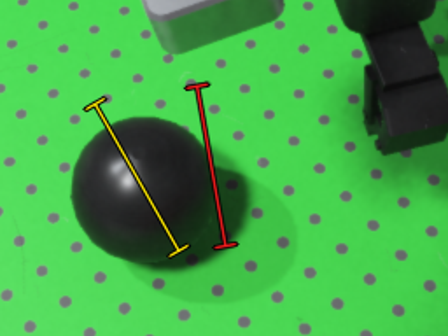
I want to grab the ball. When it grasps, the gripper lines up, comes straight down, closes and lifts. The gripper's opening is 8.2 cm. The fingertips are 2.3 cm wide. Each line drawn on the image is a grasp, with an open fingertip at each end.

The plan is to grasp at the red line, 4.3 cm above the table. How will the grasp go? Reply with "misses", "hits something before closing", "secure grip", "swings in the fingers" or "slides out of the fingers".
slides out of the fingers
